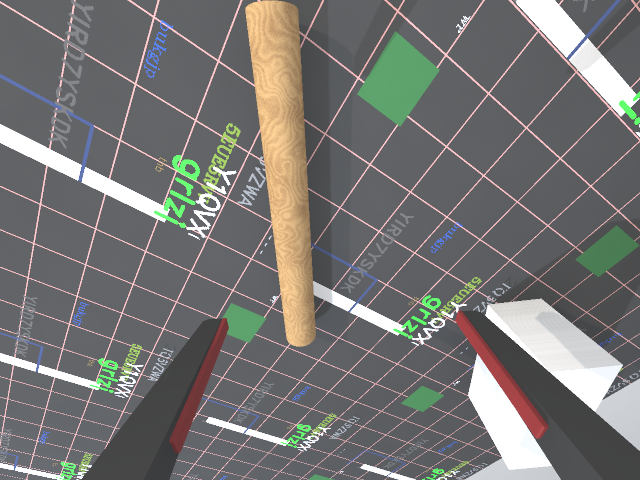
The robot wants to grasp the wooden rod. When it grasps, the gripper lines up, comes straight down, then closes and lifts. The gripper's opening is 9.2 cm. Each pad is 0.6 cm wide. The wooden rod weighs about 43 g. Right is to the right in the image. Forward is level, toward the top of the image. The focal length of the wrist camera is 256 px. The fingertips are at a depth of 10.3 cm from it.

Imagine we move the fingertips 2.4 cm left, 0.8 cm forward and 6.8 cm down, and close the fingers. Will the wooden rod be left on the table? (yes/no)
no
